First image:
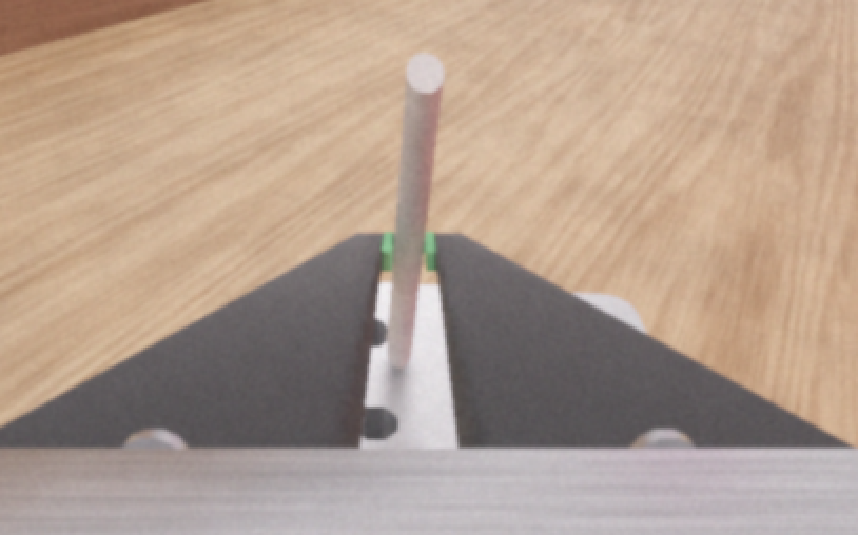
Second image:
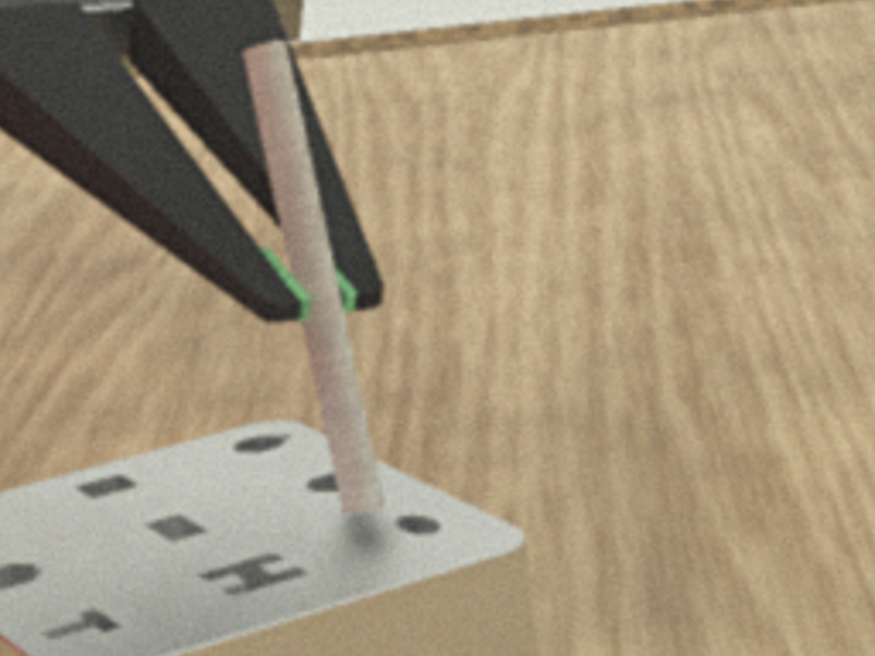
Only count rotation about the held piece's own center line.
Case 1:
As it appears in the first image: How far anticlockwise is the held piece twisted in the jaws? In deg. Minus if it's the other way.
-1
